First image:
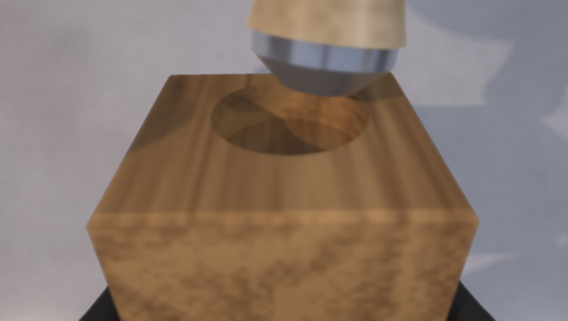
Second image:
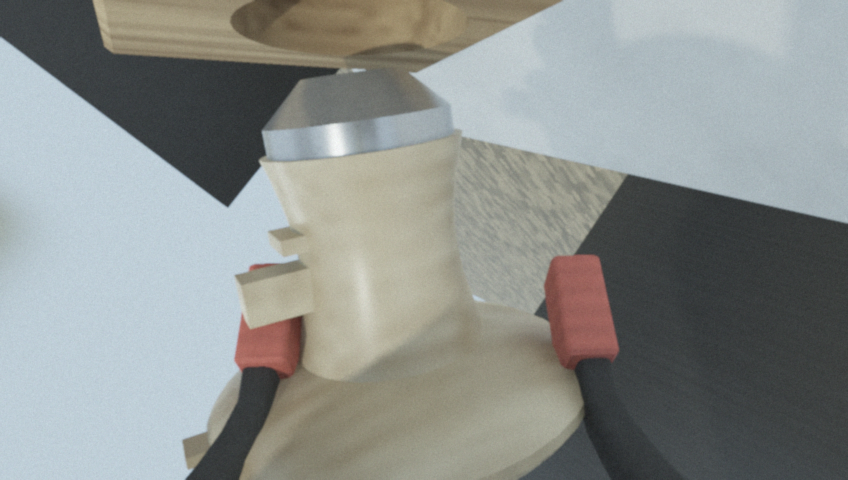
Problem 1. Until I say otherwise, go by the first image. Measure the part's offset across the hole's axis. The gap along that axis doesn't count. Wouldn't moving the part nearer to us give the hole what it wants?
Yes

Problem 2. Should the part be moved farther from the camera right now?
No

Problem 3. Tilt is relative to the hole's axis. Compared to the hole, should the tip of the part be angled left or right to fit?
Right.

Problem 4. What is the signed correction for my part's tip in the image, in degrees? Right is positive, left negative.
7°

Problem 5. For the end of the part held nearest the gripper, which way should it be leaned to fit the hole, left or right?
left

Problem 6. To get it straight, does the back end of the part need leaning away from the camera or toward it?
Toward the camera

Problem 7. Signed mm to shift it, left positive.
4.7 mm
